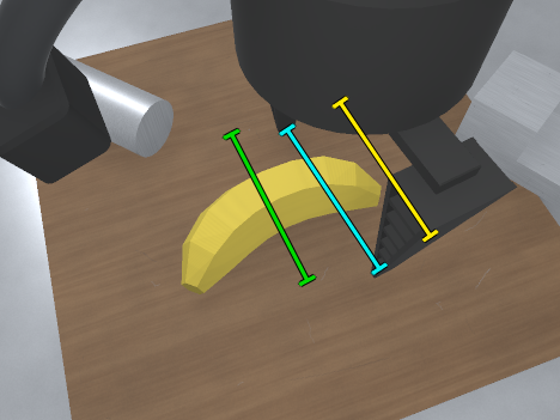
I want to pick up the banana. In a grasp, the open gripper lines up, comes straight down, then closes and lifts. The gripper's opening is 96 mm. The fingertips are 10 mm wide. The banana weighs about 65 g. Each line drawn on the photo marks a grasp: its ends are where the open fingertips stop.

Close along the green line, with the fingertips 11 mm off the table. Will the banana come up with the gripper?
Yes.
